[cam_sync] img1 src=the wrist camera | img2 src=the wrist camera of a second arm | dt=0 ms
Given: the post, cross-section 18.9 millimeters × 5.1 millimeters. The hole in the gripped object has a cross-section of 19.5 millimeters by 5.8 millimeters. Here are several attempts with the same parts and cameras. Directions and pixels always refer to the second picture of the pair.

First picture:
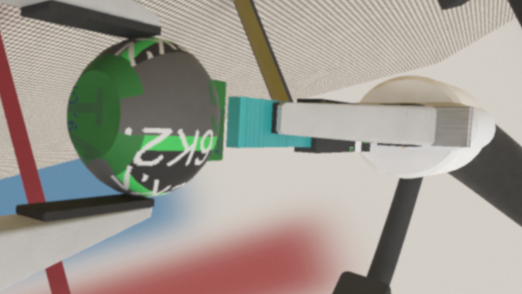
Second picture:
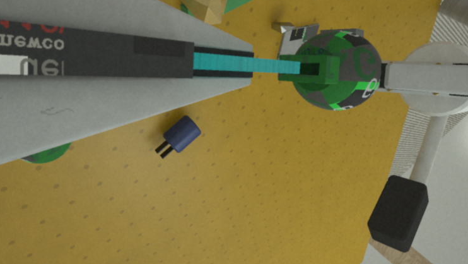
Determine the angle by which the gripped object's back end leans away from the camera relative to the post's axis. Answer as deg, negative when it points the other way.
0.0
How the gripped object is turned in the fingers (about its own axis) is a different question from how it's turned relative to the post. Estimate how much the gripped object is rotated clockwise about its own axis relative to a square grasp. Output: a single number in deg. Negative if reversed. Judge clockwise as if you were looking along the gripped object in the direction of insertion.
0.0
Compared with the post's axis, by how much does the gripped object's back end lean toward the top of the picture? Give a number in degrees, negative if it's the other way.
0.0

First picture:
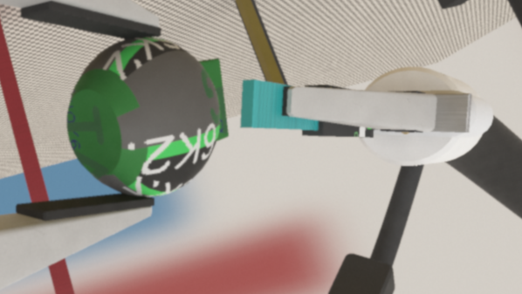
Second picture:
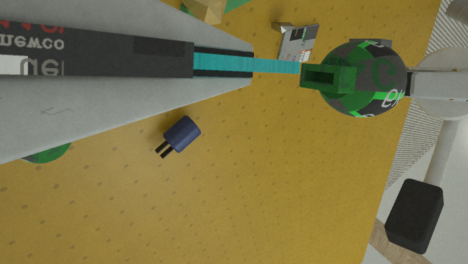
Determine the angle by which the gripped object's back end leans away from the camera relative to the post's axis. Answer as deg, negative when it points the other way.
-13.1
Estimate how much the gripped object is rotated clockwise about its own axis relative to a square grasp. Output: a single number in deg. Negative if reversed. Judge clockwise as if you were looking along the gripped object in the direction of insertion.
-2.6

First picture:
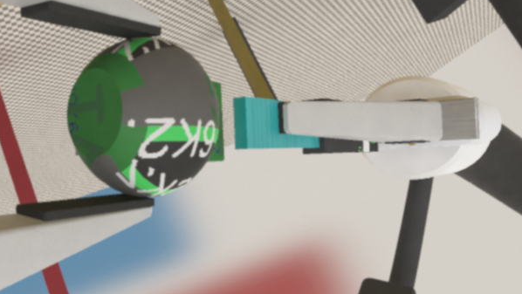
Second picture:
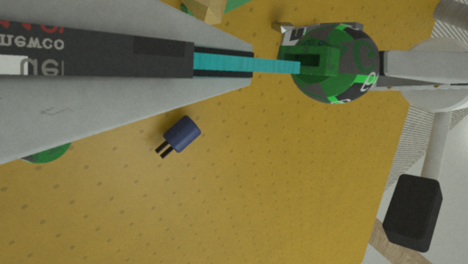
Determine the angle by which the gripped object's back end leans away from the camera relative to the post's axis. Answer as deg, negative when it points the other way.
+1.4
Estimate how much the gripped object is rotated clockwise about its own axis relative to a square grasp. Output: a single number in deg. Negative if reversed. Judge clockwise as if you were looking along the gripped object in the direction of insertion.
-7.2
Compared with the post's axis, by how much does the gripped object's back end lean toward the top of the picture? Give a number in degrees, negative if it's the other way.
-1.3

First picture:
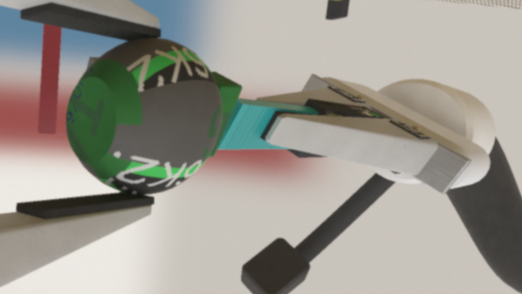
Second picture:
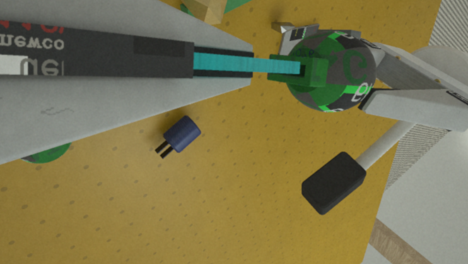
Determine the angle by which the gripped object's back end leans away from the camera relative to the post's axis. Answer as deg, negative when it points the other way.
-5.0
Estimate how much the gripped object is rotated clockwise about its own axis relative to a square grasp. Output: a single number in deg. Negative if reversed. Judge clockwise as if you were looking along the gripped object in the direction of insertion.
+25.9

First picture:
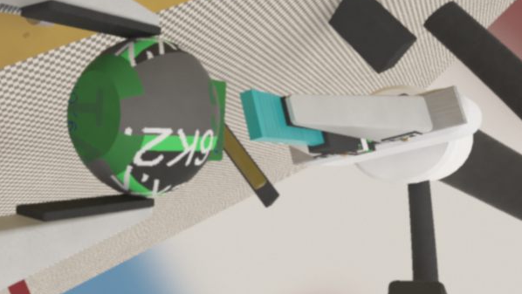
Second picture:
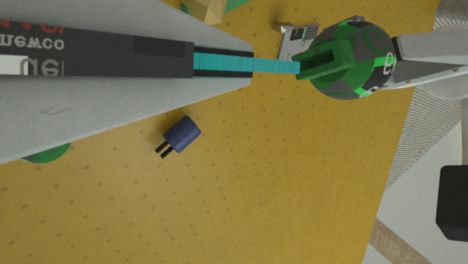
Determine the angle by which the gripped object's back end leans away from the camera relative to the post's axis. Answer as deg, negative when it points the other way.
-1.2
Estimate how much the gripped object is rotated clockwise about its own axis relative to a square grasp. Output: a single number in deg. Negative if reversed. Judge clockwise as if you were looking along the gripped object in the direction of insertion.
0.0
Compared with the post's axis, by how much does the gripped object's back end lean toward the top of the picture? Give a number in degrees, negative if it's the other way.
+2.9

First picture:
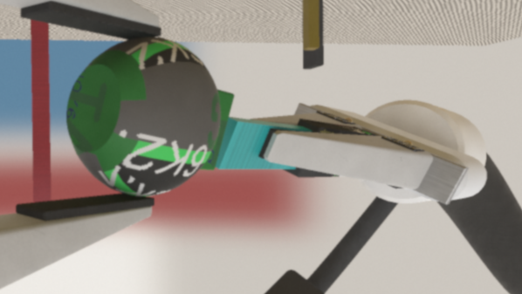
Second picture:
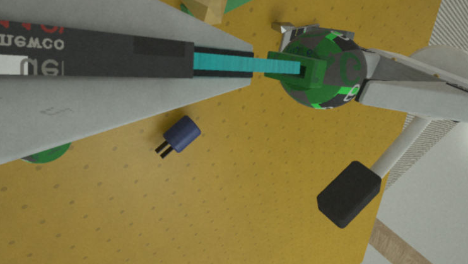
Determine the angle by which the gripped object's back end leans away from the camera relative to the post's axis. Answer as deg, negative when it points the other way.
+2.1
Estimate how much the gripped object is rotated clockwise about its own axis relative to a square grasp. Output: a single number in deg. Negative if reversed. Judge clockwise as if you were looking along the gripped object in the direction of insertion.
+11.4
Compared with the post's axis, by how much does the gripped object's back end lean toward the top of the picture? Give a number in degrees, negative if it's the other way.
+1.2
